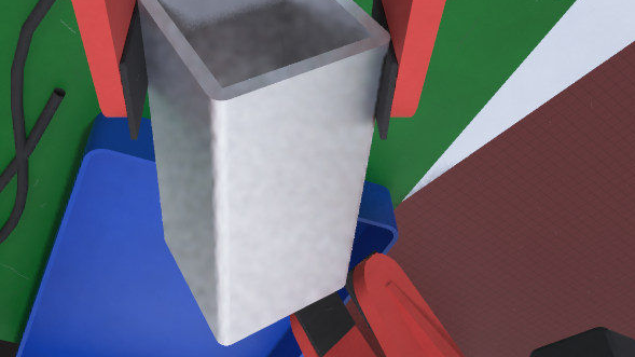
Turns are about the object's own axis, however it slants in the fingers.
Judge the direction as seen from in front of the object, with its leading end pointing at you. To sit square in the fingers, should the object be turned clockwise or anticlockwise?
Anticlockwise
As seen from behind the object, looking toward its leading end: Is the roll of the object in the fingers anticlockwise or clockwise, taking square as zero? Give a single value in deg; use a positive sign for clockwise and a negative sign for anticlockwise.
-29
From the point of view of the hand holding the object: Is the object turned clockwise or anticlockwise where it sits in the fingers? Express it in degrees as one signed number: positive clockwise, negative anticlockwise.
-29
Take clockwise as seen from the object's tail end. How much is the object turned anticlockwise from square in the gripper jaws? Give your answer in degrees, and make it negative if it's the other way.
29
